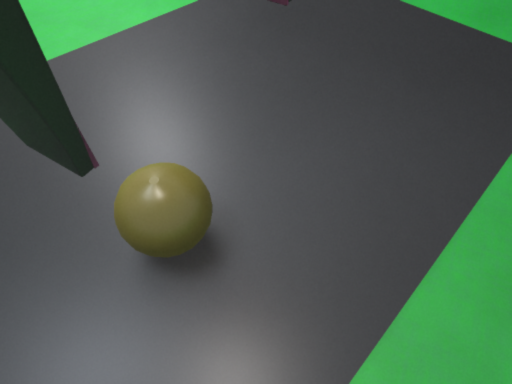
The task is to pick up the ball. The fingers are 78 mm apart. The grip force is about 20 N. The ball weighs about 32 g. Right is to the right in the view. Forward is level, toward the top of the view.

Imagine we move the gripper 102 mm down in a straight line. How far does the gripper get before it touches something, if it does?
All the way
